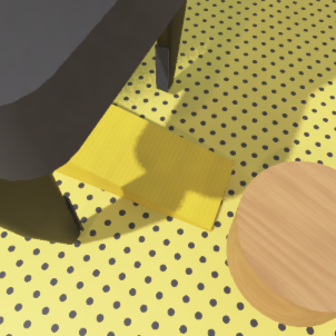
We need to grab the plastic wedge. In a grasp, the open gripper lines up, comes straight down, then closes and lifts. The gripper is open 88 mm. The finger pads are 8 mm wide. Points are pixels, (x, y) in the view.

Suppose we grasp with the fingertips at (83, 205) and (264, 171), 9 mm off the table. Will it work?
No
